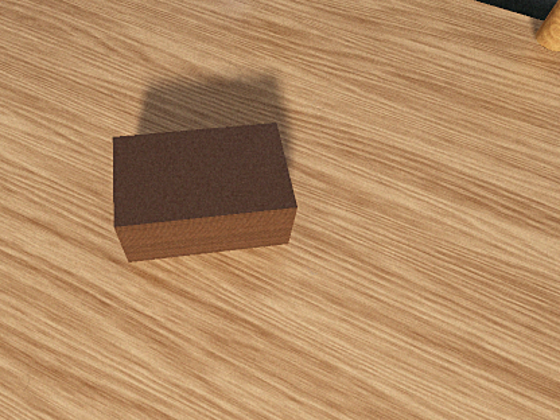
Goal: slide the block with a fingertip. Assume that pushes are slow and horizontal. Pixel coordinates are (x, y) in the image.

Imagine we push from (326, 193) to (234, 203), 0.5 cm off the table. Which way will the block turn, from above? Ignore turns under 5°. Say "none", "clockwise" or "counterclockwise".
none
